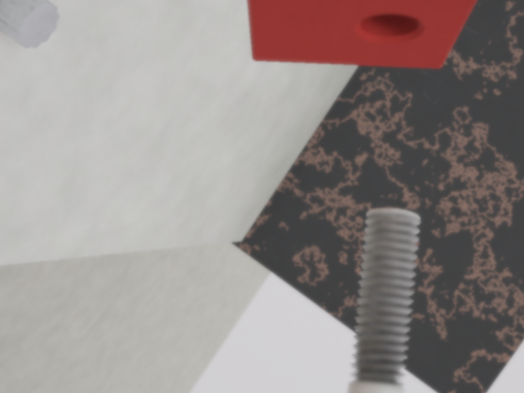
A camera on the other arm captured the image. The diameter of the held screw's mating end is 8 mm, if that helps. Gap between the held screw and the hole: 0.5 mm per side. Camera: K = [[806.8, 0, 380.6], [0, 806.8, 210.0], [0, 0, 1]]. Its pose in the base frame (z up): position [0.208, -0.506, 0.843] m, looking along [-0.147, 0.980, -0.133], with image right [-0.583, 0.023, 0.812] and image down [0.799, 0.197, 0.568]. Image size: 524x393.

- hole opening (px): (389, 29)
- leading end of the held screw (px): (393, 215)
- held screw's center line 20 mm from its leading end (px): (379, 355)
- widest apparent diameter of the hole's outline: 60 px
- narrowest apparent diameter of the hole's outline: 25 px
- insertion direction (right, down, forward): [-0.01, -0.98, 0.20]
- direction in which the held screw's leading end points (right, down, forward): [0.10, -0.96, 0.25]
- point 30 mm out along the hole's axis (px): (391, 224)
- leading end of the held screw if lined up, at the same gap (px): (391, 214)
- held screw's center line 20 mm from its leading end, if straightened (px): (394, 356)
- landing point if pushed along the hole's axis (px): (391, 29)
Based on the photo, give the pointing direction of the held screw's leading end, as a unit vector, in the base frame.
[-0.86, 0.06, -0.50]
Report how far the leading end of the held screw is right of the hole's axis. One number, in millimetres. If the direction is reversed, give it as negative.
0
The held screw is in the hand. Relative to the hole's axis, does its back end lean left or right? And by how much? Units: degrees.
left, 6°
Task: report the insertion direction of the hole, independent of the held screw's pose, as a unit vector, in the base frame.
[-0.81, 0.00, -0.59]
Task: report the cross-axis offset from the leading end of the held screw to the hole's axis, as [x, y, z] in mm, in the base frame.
[0.2, -0.1, -0.3]
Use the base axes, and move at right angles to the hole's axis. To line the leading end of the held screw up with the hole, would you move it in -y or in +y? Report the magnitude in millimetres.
0 mm
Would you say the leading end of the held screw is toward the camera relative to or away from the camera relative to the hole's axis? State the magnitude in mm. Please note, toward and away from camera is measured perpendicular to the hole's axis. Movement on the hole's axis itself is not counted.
0 mm
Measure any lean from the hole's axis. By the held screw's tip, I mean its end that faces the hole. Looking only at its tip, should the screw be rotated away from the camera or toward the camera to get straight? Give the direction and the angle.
Toward the camera, 3°
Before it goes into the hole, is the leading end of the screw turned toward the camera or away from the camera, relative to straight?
away
